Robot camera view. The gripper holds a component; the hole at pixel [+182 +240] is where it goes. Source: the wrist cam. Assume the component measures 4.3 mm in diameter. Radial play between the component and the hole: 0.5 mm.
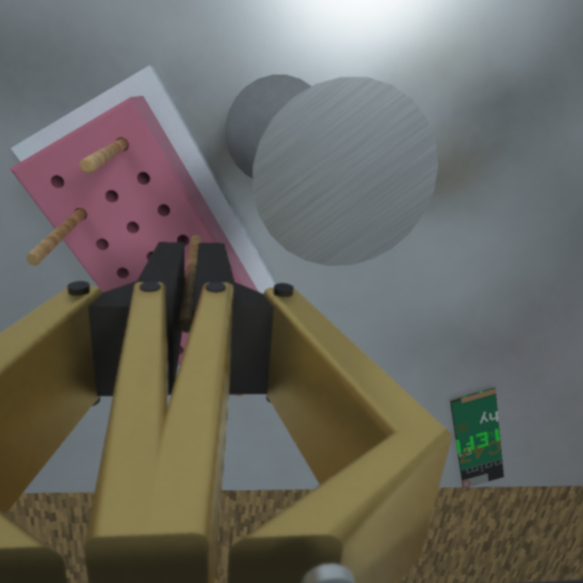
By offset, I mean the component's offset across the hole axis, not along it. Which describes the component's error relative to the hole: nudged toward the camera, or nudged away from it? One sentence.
It's nudged toward the camera.

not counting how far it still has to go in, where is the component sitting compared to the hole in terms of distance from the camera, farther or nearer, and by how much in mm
nearer, 5 mm

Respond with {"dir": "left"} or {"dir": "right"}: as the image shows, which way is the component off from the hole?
{"dir": "right"}

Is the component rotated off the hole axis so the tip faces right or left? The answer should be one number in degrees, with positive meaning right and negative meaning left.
0
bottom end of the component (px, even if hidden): x=196, y=239
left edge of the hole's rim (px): x=176, y=239
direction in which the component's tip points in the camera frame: [-0.08, -0.37, 0.93]
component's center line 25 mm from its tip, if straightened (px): x=193, y=262
